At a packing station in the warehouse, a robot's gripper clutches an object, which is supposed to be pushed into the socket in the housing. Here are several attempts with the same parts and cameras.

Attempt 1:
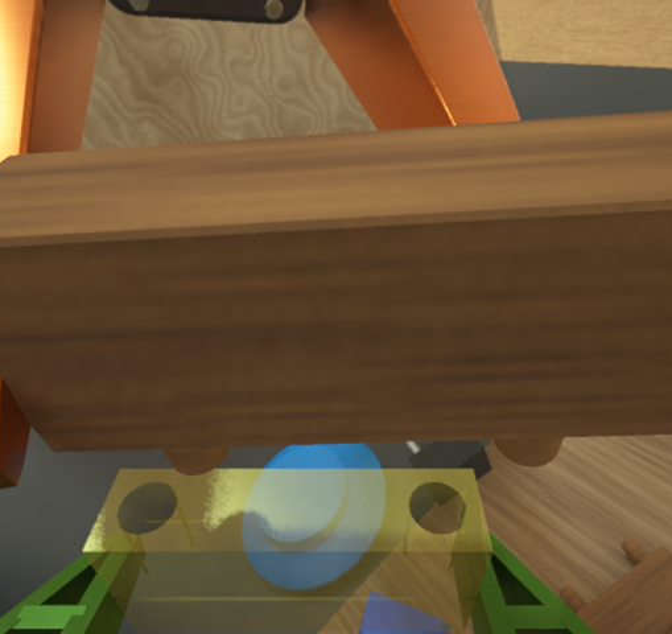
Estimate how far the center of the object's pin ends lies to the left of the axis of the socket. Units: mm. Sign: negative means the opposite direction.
-8.3
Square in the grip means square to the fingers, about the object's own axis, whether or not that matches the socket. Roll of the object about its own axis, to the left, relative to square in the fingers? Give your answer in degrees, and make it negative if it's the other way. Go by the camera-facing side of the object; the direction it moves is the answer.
17.6

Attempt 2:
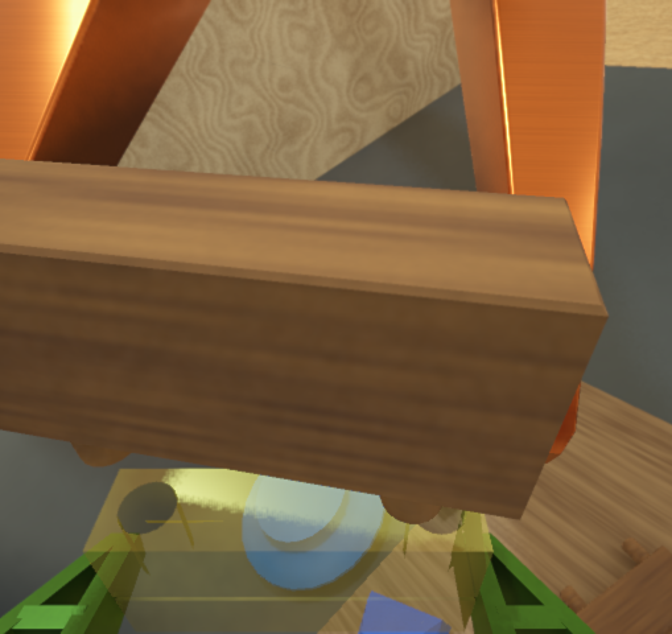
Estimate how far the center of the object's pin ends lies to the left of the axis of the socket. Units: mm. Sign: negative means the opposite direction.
3.8
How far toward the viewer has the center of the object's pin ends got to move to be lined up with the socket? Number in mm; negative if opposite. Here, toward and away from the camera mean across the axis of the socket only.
1.1
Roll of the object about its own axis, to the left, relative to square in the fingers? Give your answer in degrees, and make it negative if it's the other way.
7.3

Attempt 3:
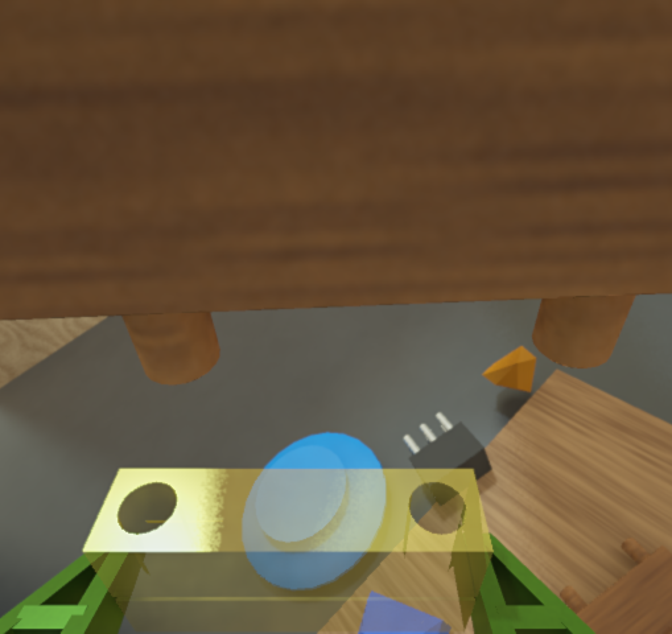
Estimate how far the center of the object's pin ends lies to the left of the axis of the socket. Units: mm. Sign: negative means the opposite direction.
-9.6
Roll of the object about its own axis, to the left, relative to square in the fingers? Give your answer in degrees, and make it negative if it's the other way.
0.0

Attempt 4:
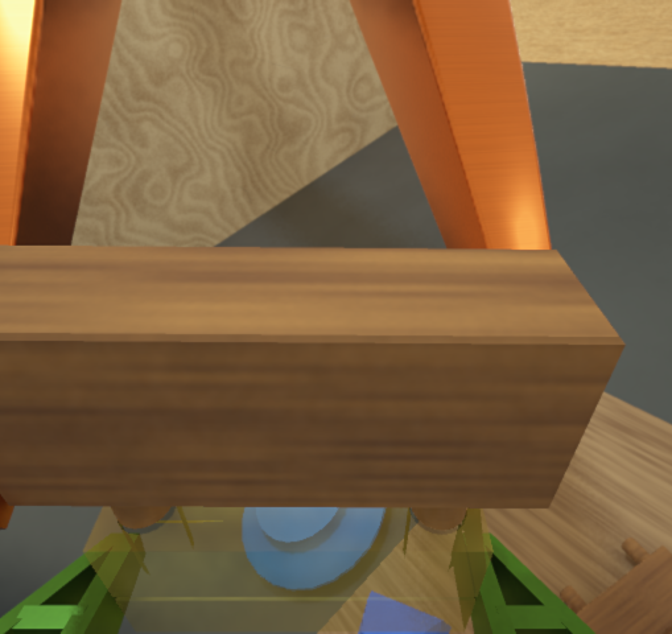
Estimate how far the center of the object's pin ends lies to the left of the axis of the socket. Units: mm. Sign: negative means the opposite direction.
0.0
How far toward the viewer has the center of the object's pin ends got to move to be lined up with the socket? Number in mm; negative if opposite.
0.0
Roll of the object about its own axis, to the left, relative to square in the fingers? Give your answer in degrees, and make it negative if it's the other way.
10.7

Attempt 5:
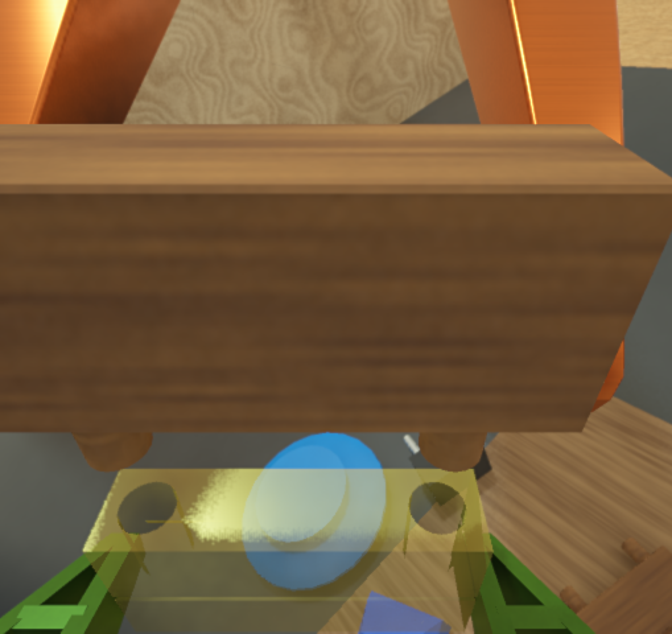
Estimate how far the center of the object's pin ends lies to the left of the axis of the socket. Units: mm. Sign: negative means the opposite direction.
0.0
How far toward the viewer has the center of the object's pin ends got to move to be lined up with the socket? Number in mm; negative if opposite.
0.0
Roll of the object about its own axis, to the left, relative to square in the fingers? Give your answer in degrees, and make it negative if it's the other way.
0.0

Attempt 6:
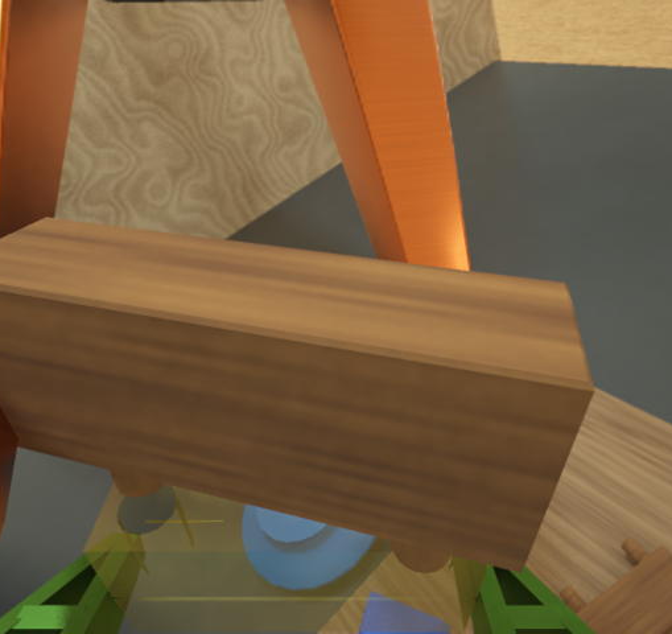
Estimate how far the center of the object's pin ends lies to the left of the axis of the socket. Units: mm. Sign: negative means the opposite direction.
2.3
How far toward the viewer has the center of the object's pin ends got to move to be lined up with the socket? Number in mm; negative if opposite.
-0.1
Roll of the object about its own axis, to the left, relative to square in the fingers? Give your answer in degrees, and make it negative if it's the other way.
28.9

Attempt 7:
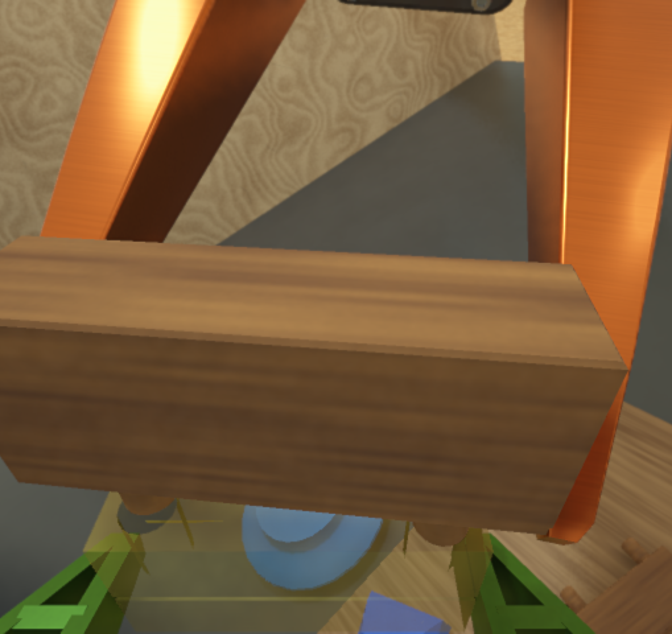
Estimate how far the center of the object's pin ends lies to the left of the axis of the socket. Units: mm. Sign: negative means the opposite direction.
0.0
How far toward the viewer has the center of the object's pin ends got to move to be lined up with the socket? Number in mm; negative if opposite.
-0.1
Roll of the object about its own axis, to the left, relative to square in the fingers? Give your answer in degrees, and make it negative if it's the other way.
-5.0

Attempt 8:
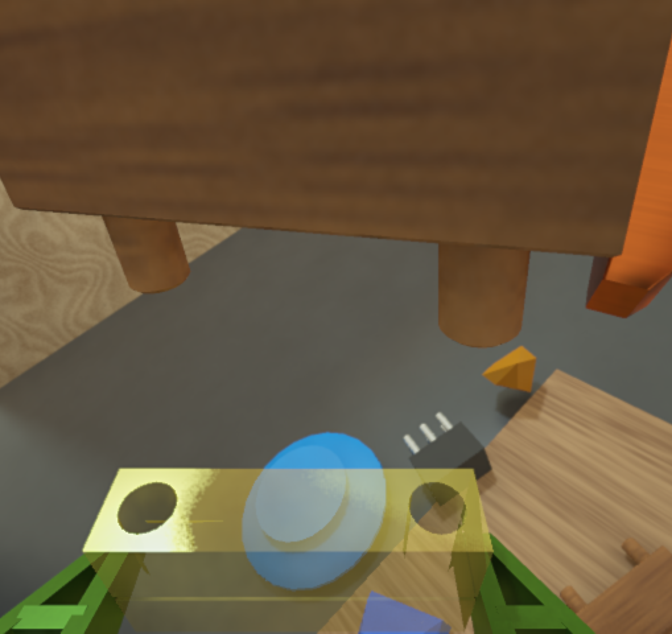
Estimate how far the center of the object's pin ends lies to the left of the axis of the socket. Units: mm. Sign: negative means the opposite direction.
-2.7
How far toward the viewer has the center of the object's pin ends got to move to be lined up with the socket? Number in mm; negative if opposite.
5.7
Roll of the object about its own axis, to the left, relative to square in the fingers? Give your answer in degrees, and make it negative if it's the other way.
0.2
